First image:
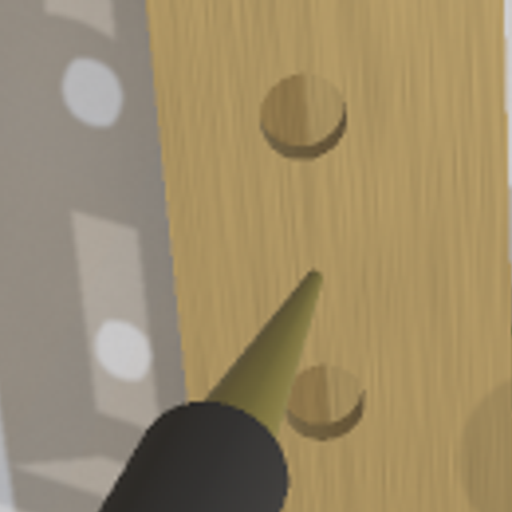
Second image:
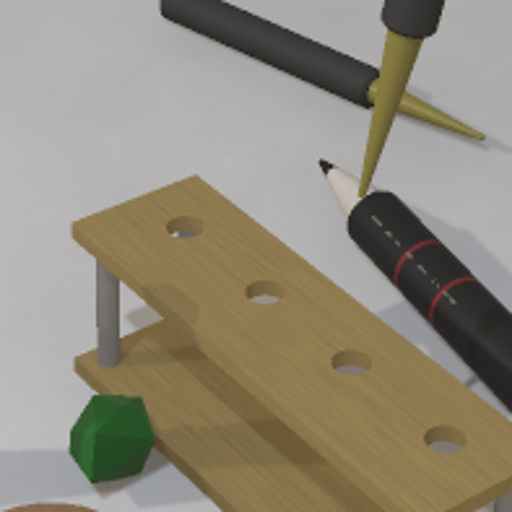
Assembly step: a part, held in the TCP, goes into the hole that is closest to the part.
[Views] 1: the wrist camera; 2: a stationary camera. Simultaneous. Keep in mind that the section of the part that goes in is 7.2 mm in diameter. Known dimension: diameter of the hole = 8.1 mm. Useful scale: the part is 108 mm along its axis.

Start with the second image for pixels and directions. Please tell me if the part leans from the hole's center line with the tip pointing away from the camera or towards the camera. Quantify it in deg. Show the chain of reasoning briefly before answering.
If it were straight, the part would be seen about 57° from end-on
It's seen about 65° from end-on
Its back end leans 65 - 57 = 8° away from the camera, so its tip points towards the camera
Final answer: towards, 8 degrees

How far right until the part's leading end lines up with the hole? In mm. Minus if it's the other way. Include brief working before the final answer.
Tip at (361, 196), hole at (351, 362)
Gap along the axis ≈ 38.0 mm
Pushed straight in, it lands at (355, 359)
Its miss has a component of 3.8 px right
Scale that way ≈ 5.1 px/mm
Offset = 3.8 / 5.1 = 0.7 mm
Final answer: -0.7
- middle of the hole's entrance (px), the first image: (303, 117)
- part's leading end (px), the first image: (314, 278)
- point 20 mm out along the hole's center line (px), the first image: (315, 194)
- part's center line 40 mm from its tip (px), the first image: (198, 499)
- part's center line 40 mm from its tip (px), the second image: (413, 4)
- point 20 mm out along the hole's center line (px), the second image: (354, 277)
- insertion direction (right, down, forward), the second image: [-0.04, 0.91, 0.41]
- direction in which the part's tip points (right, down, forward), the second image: [-0.25, 0.93, 0.27]
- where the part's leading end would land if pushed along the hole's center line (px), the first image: (291, 120)

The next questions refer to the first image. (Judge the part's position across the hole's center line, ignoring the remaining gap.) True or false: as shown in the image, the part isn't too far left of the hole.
False

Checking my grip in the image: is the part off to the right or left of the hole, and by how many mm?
Left, 1.1 mm
